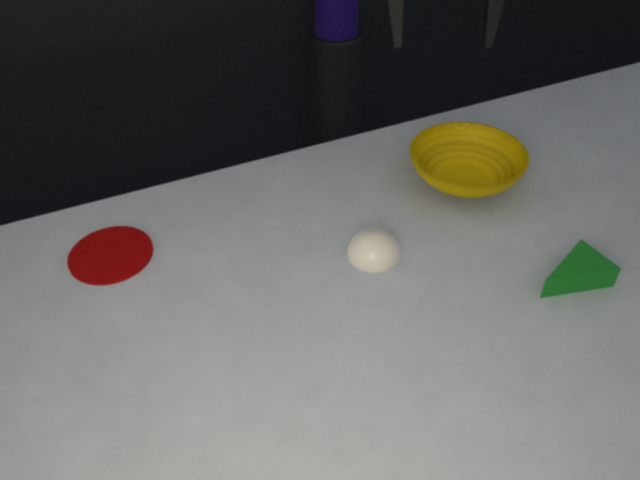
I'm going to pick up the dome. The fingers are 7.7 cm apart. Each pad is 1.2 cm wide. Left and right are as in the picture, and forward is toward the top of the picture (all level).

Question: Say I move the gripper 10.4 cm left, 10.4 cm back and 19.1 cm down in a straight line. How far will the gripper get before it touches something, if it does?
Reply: About 20.9 cm
